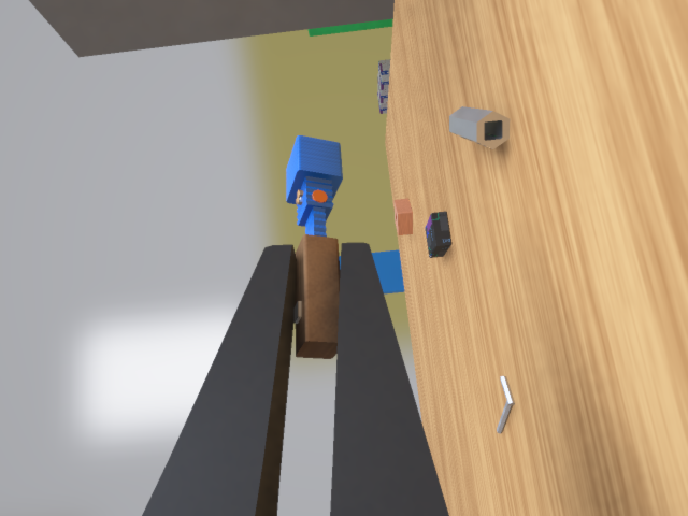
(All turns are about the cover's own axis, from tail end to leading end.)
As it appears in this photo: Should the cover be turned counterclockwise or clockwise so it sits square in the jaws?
counterclockwise
